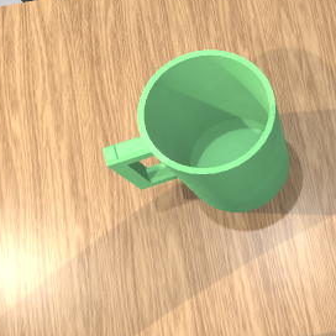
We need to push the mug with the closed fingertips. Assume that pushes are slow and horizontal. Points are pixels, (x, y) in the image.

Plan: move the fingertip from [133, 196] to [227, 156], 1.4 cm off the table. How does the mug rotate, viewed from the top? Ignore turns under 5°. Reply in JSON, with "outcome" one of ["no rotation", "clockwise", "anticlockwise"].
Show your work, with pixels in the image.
In the image, it goes mostly right.
The center of mass is at [218, 147]. Projected to the push's height, it's at [225, 158].
The push's line passes through the center of mass.
Pushing right, through the center of mass, slides it with almost no turn.
Answer: {"outcome": "no rotation"}
